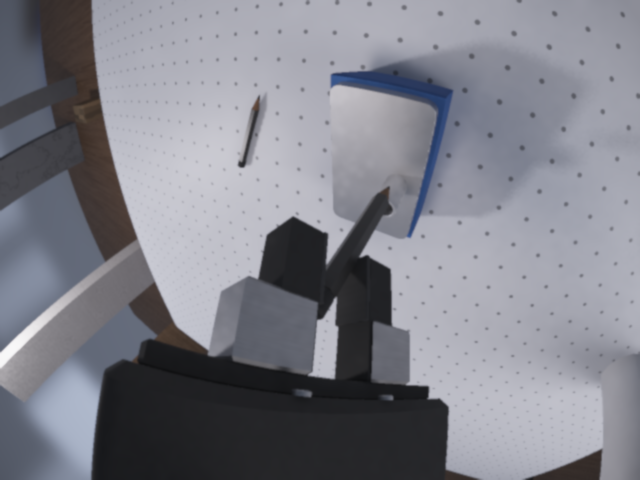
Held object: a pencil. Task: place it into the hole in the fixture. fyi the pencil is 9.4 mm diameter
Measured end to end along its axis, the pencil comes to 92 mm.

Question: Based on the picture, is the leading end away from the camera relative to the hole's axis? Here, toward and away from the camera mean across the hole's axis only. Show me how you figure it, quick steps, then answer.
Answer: Leading end at [389, 186], hole at [383, 208]
Gap along the axis ≈ 0.2 mm
Pushed straight in, it lands at [389, 186]
Its miss has a component of 22.2 px toward the camera
Scale that way ≈ 1.24 px/mm
Offset = 22.2 / 1.24 = 17.9 mm
Answer: No
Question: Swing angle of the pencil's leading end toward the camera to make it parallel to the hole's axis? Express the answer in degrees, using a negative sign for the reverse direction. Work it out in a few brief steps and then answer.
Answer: If it were straight, the pencil would be seen about 42° from end-on
It's seen about 30° from end-on
Its tail end leans 42 - 30 = 12° toward the camera, so its leading end points away from the camera
Answer: 12
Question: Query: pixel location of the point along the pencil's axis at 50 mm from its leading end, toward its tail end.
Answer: [357, 238]
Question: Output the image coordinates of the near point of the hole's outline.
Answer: [386, 202]
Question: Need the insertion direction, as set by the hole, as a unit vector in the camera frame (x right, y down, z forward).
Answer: [0.48, -0.71, 0.51]
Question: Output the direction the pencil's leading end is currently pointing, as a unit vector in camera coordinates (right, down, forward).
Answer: [0.46, -0.58, 0.67]
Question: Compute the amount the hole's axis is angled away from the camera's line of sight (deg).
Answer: 46°
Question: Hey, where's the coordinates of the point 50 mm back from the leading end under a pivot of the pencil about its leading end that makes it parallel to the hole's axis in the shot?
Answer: [352, 252]
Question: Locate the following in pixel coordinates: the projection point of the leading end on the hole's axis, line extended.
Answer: [383, 209]
